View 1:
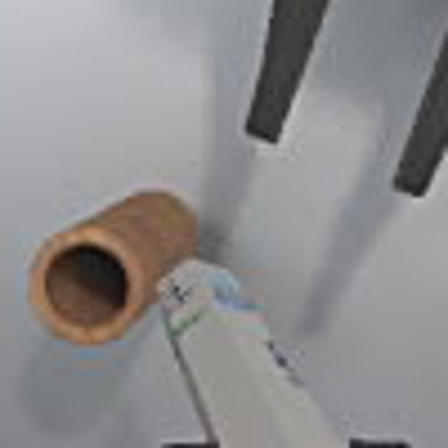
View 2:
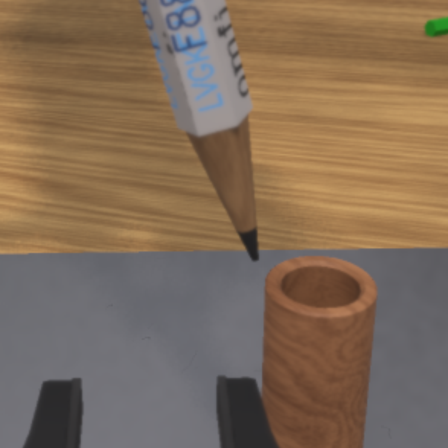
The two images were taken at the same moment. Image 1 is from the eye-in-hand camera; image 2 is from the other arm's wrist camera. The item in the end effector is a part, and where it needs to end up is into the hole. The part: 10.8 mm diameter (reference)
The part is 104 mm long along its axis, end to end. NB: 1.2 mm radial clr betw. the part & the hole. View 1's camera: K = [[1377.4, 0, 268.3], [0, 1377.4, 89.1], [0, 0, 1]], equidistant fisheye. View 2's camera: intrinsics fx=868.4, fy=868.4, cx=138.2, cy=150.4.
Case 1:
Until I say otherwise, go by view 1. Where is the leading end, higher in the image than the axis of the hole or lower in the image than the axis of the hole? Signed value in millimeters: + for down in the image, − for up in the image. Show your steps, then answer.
Leading end at [176, 257], hole at [85, 287]
Gap along the axis ≈ 12.1 mm
Pushed straight in, it lands at [187, 246]
Its miss has a component of 42.7 px up in the image
Scale that way ≈ 6.52 px/mm
Offset = 42.7 / 6.52 = 6.5 mm
Answer: -6.5
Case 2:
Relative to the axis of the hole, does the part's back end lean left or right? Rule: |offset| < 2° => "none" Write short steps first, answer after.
Leading end at [176, 257]
50 mm back along its center line: [226, 357]
If it were straight, that would be at [111, 321]
The difference has a component of 112.1 px right
At about 9.3 px/mm, that's 112.1 / 9.3 = 12.1 mm
Its back end leans asin(12.1 / 50) = 14° that way, so its leading end points left
Answer: Right
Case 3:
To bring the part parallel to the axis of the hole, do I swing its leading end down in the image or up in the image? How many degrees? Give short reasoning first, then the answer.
Leading end at [176, 257]
50 mm back along its center line: [226, 357]
If it were straight, that would be at [111, 321]
The difference has a component of 37.3 px down in the image
At about 9.17 px/mm, that's 37.3 / 9.17 = 4.1 mm
Its back end leans asin(4.1 / 50) = 5° that way, so its leading end points up in the image
Answer: Down, 5°
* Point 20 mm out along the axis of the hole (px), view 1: [56, 309]
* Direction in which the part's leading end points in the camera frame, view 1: [-0.17, -0.10, 0.98]
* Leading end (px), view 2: [255, 259]
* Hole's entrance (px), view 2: [320, 283]
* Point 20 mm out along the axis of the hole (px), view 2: [327, 175]
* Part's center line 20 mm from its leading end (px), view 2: [222, 142]
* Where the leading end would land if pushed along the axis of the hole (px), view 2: [253, 326]
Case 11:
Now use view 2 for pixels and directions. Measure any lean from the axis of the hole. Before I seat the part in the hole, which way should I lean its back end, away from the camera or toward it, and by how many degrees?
Away from the camera, by 3 degrees.
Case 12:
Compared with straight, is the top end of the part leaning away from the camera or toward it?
Toward
